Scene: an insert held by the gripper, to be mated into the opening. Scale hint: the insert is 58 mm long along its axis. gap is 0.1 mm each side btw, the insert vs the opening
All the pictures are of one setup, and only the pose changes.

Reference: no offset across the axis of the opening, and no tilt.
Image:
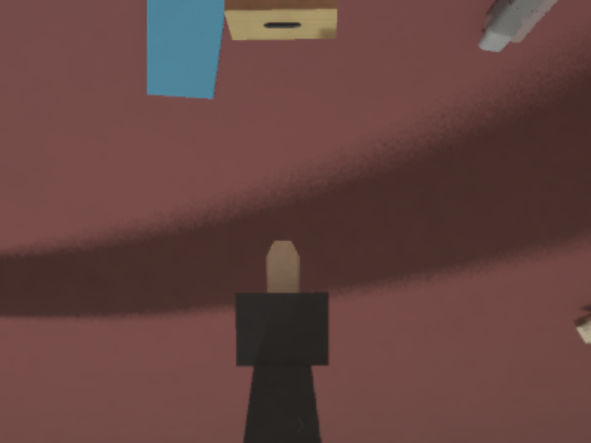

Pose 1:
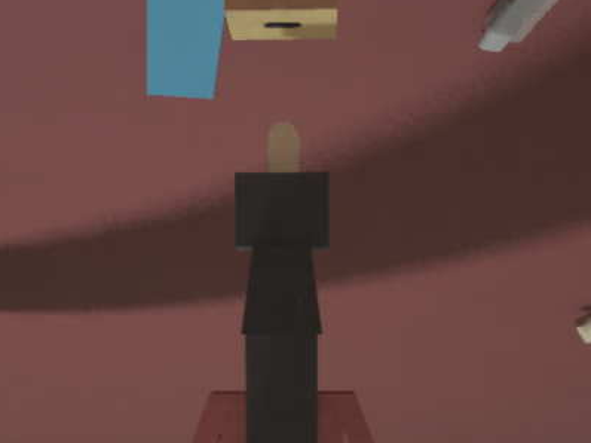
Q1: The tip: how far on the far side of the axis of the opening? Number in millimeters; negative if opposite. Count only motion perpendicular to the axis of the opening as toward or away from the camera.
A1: -0.1
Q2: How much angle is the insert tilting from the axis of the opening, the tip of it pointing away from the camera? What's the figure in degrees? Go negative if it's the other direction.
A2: 0
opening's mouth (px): (282, 25)

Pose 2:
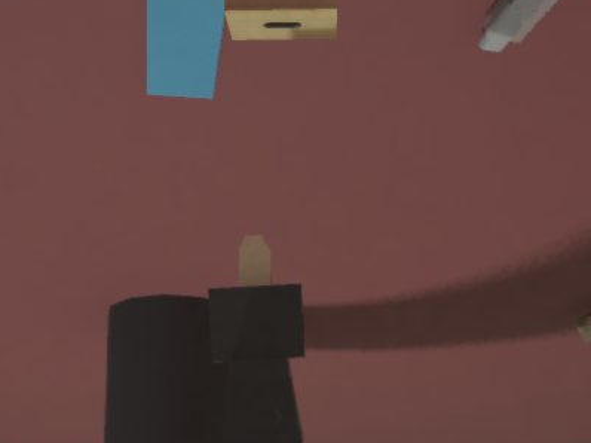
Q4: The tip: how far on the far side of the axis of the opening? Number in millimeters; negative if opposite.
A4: 0.6
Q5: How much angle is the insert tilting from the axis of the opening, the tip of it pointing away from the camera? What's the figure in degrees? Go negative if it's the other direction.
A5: 2
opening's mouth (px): (282, 25)

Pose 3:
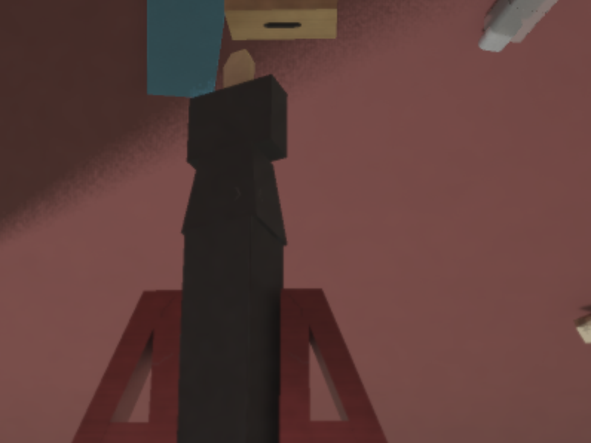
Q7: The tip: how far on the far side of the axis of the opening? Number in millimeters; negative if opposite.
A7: 3.3
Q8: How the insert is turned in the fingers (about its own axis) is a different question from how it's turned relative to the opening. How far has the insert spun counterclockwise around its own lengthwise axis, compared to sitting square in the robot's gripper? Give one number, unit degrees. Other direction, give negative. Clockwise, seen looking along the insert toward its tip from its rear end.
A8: 23
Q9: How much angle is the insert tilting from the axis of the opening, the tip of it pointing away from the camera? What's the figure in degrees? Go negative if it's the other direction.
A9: 22
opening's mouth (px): (282, 25)
